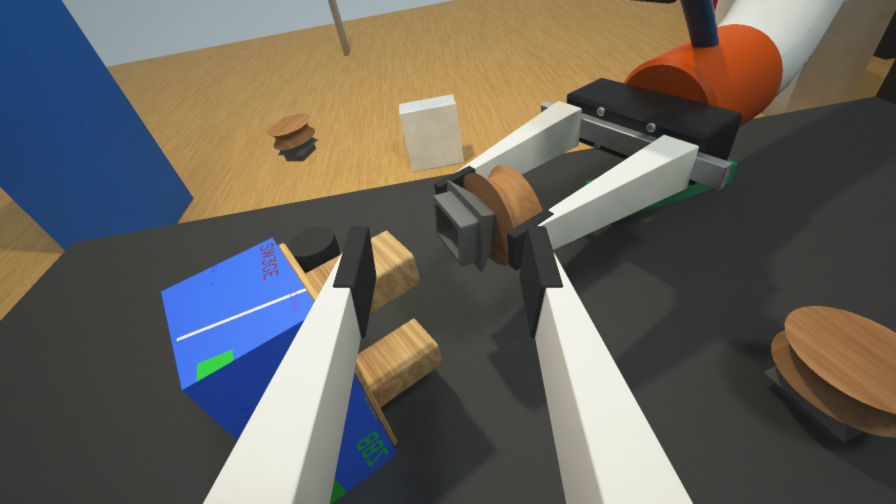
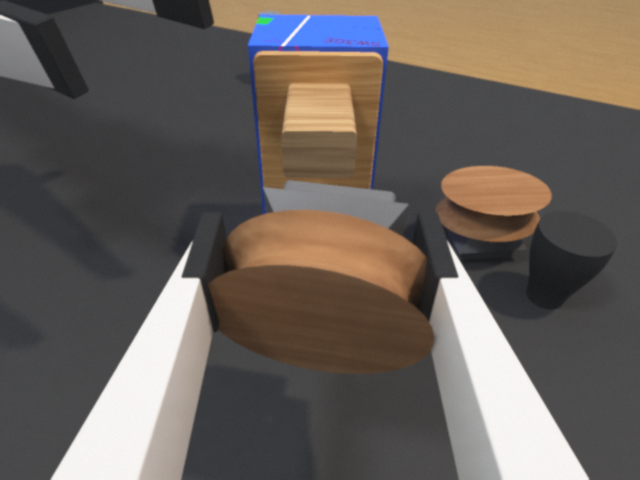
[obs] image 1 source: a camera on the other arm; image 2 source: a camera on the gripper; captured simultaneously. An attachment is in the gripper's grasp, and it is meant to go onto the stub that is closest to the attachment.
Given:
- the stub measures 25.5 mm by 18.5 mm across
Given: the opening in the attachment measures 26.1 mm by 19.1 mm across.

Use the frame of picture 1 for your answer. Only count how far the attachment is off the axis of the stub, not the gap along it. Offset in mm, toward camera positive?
-7.8 mm
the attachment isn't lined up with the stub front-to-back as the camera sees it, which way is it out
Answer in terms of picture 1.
back, away from the camera
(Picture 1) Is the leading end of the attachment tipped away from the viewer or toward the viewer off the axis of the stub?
away
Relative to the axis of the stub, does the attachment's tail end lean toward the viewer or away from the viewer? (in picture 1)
toward
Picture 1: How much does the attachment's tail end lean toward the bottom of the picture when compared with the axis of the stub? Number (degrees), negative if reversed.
12
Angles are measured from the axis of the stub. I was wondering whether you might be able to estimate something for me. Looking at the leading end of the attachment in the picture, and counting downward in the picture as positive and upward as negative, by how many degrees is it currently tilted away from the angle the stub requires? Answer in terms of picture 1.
-12°
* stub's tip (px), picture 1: x=403, y=256
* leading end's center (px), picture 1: x=446, y=230
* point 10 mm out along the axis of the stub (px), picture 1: x=421, y=246
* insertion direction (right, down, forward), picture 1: [-0.80, 0.48, -0.36]
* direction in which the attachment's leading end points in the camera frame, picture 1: [-0.91, 0.30, -0.30]
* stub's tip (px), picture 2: x=319, y=155
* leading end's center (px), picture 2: x=338, y=217
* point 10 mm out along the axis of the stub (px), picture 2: x=318, y=170
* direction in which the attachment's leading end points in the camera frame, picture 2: [0.18, -0.72, 0.67]
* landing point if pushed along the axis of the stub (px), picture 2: x=336, y=167
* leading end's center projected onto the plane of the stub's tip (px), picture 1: x=398, y=258
